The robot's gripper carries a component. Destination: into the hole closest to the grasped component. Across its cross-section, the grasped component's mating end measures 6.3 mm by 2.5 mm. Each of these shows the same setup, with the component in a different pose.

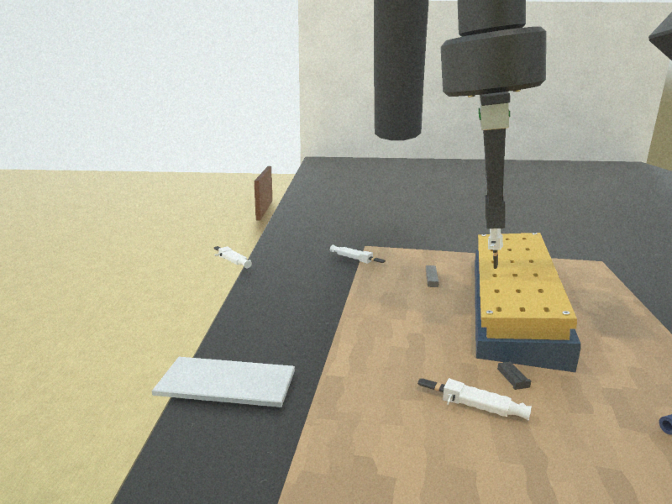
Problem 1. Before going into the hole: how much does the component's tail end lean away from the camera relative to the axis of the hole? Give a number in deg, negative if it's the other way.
1
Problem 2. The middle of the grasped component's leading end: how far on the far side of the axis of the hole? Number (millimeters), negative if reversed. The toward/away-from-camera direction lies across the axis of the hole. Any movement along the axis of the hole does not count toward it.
-1.2
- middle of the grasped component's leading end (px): (495, 267)
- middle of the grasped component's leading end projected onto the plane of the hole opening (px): (495, 275)
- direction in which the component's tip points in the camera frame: [0.10, 0.95, 0.29]

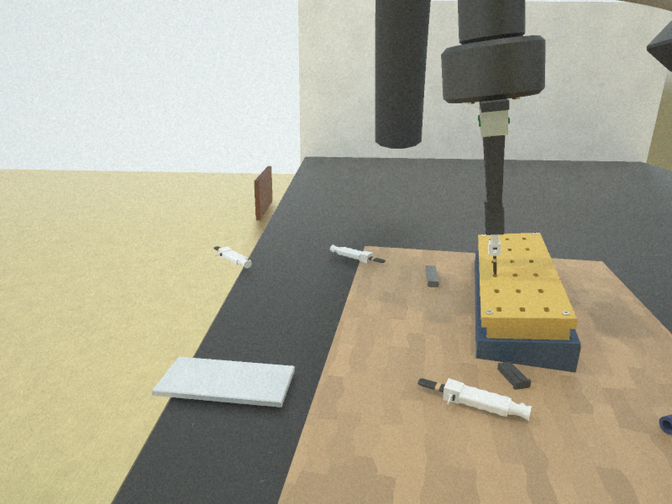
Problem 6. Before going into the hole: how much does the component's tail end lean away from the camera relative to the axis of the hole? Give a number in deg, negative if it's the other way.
0
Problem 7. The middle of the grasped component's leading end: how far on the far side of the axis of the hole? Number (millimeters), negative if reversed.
0.0
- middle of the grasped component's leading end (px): (495, 273)
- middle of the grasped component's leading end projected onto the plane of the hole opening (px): (495, 275)
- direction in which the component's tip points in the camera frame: [0.12, 0.94, 0.31]

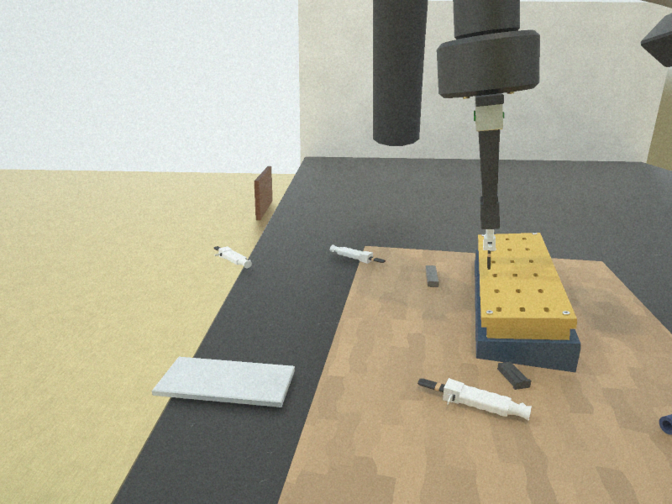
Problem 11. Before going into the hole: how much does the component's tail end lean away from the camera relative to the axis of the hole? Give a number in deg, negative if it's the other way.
3
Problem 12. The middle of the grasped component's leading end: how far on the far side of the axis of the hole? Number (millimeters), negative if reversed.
0.6
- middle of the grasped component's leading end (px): (488, 268)
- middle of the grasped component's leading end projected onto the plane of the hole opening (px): (489, 275)
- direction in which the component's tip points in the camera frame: [0.07, 0.96, 0.28]
